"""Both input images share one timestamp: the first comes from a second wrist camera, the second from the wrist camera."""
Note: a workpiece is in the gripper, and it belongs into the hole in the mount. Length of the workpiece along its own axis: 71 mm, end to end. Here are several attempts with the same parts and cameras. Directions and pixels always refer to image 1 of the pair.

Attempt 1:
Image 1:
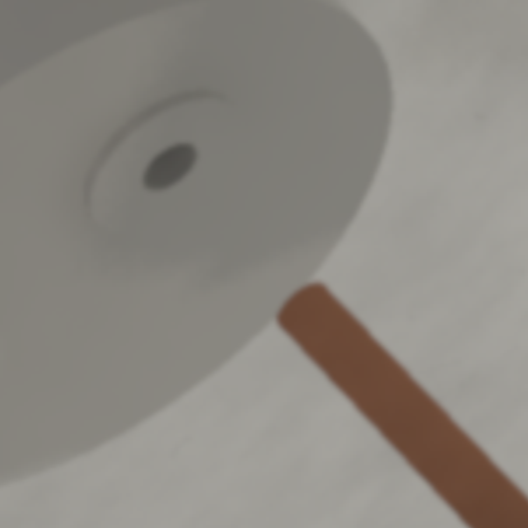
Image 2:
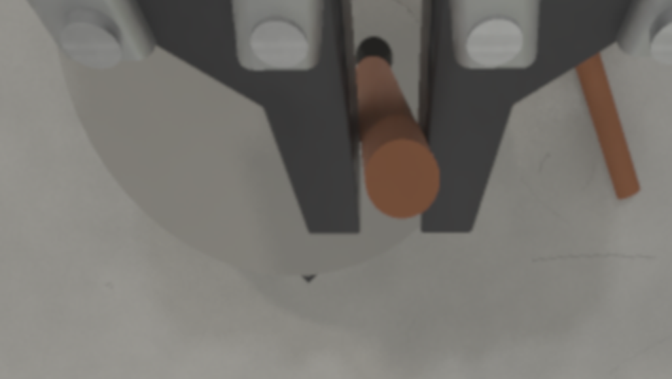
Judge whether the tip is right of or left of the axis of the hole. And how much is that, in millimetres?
Right, 0.9 mm
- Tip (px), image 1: [301, 304]
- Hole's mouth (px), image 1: [170, 167]
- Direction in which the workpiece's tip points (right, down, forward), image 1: [-0.69, -0.69, 0.23]

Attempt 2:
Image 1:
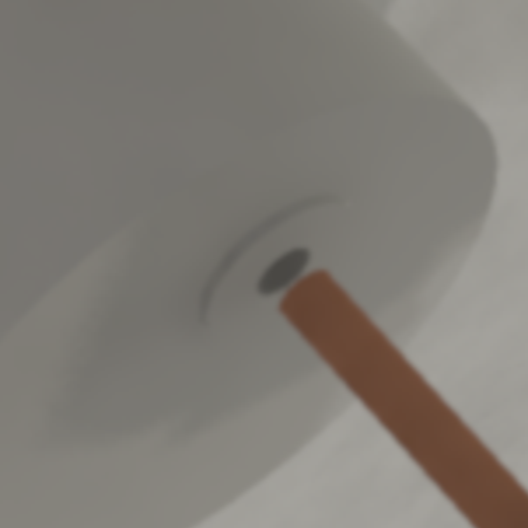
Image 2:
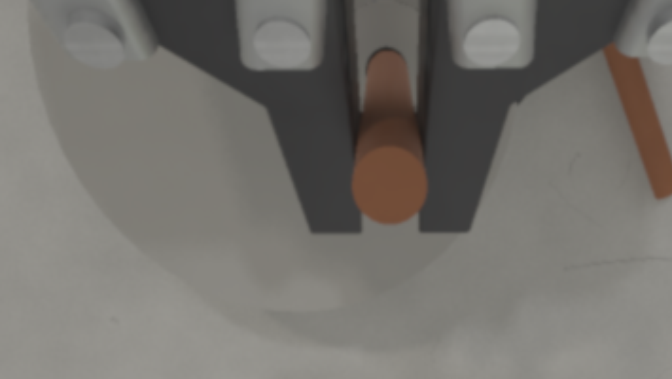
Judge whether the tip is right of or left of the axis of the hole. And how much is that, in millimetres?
Right, 0.1 mm
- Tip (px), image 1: [303, 291]
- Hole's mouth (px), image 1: [283, 271]
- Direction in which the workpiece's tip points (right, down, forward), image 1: [-0.67, -0.72, 0.19]

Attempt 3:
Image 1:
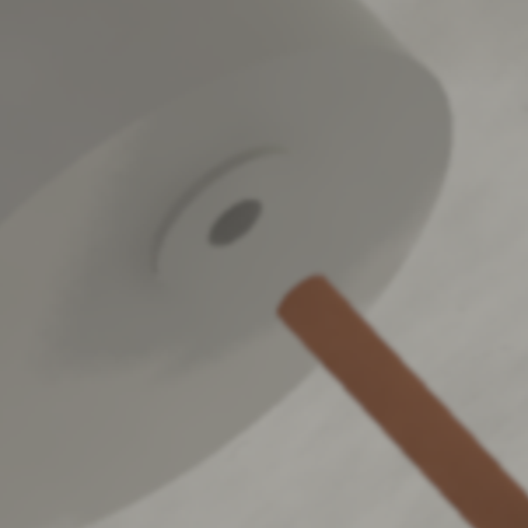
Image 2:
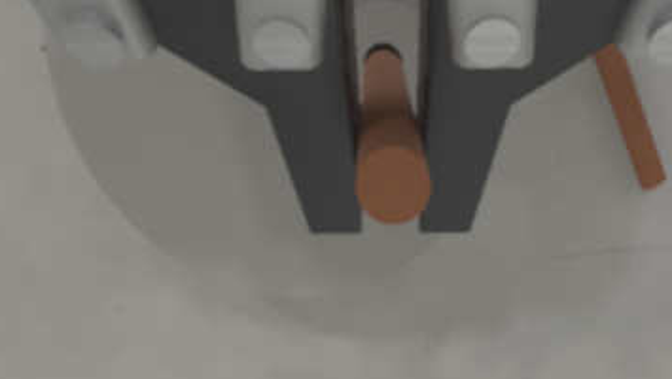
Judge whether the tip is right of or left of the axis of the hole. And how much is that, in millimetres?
Left, 0.1 mm
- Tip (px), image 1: [301, 296]
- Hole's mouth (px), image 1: [235, 223]
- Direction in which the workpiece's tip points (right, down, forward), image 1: [-0.68, -0.71, 0.19]

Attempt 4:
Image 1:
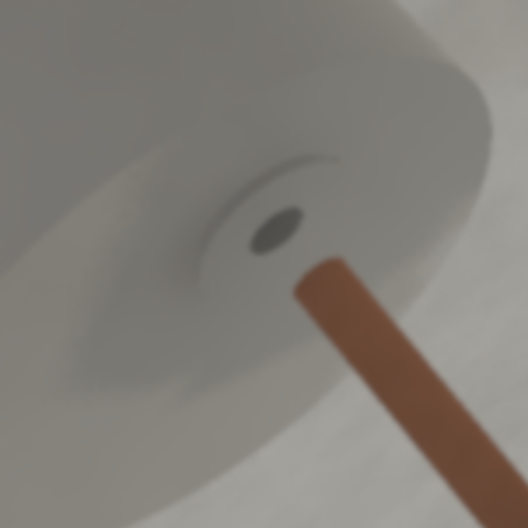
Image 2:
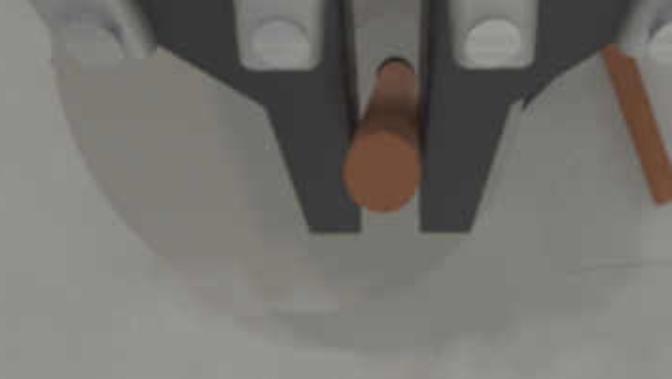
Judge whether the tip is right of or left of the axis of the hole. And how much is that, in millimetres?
0.0 mm
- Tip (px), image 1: [318, 278]
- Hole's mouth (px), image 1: [276, 231]
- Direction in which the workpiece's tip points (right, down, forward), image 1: [-0.64, -0.75, 0.20]

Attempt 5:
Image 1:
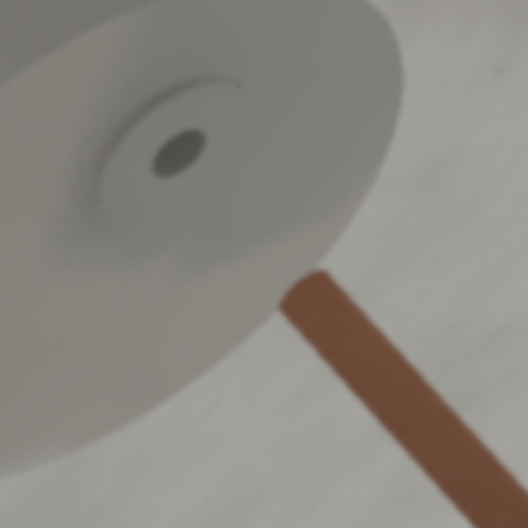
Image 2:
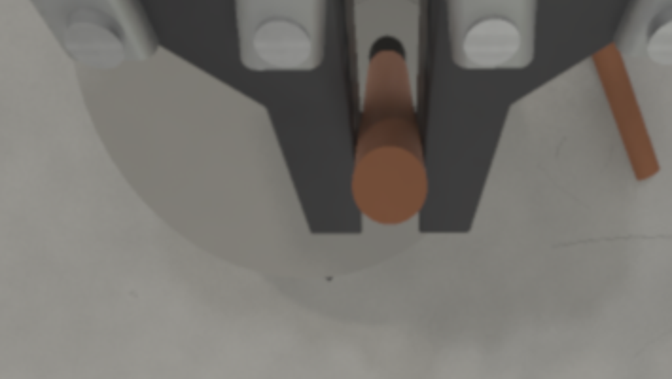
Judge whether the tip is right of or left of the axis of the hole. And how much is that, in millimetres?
0.0 mm
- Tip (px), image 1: [303, 291]
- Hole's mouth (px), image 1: [179, 154]
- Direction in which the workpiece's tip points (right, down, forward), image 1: [-0.67, -0.72, 0.19]
